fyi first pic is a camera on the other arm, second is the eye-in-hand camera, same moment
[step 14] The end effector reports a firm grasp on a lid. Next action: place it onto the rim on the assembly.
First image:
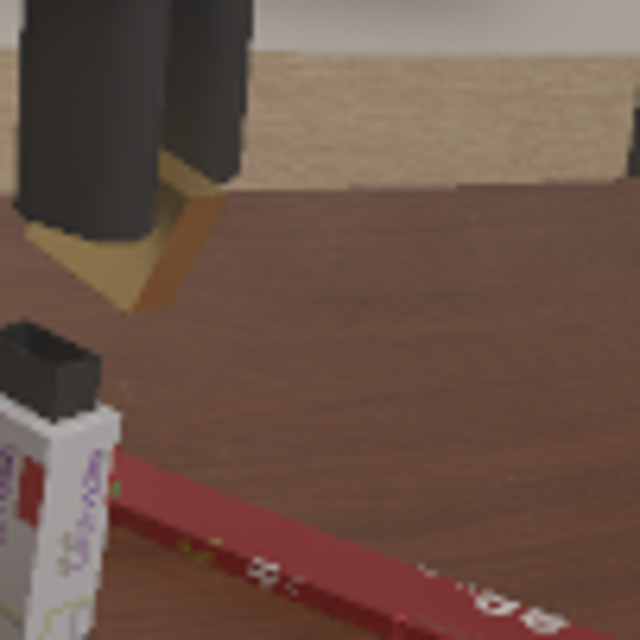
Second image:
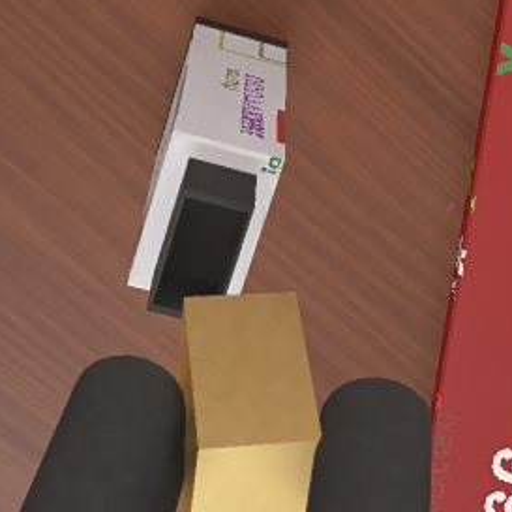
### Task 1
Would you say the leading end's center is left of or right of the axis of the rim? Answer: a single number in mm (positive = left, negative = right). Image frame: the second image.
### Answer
-6

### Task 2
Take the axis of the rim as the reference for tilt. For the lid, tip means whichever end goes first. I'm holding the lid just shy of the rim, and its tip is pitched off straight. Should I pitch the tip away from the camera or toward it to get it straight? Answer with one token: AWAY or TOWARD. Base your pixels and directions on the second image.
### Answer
AWAY

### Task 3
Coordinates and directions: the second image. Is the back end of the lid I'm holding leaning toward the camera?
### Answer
No.

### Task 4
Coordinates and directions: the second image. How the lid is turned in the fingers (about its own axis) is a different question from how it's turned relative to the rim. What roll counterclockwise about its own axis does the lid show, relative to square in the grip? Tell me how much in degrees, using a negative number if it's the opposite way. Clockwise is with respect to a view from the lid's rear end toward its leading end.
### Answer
-6.1

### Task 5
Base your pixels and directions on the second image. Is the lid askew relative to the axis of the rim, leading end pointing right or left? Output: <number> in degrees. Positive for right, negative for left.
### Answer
-10.0

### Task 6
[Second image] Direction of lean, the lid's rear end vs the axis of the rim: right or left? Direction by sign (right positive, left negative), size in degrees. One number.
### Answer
+10.0

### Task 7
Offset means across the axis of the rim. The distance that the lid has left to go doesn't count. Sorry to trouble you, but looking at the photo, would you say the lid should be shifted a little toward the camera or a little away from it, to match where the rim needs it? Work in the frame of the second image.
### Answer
toward

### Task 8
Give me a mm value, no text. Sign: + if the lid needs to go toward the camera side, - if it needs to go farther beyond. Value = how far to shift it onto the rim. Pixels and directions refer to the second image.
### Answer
6

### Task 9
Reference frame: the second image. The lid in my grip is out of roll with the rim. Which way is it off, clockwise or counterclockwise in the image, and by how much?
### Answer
Counterclockwise, by 11.6°.
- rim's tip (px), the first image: [42, 343]
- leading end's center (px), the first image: [96, 272]
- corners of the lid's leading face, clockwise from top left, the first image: [23, 237], [68, 232], [169, 306], [127, 315]
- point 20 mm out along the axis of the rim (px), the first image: [53, 232]
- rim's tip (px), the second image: [199, 259]
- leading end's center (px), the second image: [232, 353]
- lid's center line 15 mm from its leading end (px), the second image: [244, 453]
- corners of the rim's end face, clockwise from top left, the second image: [183, 188], [255, 206], [215, 327], [145, 310]
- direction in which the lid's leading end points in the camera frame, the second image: [-0.19, -0.62, 0.76]
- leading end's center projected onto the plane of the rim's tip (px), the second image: [236, 299]
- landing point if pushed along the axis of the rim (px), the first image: [89, 345]

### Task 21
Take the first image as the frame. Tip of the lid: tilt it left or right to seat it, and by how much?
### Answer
Right by 20.4°

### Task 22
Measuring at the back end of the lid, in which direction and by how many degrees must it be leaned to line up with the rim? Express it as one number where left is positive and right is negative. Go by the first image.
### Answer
+20.4°
